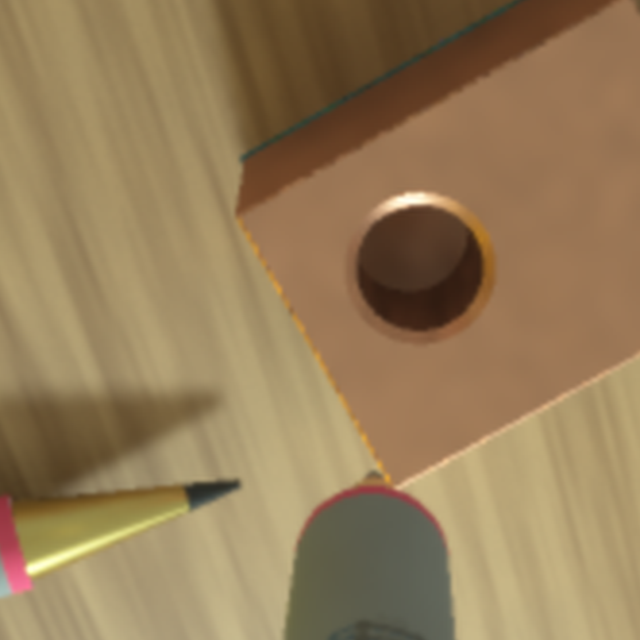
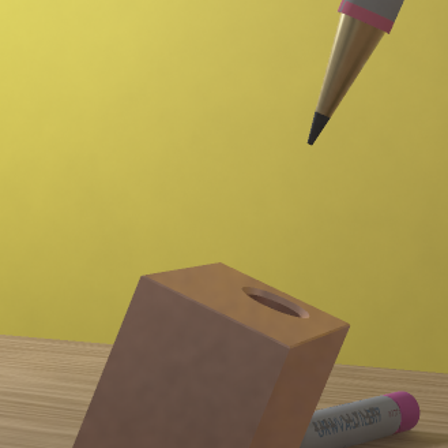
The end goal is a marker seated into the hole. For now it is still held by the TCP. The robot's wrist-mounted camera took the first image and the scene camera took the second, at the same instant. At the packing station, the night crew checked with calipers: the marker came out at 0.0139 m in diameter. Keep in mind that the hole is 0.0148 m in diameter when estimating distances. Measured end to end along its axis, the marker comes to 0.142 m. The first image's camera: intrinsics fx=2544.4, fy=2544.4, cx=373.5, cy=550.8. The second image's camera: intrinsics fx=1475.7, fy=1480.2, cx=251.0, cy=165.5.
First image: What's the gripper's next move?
Tilt the marker's back end 2° to the right, pivoting on its leading end. Shift the marker 6.4 mm to the right and 15.7 mm toward the top of the picture. Then guide it straight in.
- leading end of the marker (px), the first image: [373, 477]
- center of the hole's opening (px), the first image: [420, 269]
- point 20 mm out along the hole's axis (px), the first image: [429, 298]
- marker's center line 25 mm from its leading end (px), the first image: [372, 539]
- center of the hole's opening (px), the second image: [275, 302]
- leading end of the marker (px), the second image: [309, 144]
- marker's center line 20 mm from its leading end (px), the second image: [342, 69]
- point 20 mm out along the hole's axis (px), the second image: [307, 225]
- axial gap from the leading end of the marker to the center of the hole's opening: 36.4 mm
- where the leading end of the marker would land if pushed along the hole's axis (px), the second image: [254, 279]
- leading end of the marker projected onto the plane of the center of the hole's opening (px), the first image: [364, 404]
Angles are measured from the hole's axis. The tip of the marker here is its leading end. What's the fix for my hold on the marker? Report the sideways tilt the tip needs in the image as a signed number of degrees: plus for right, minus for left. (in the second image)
2°
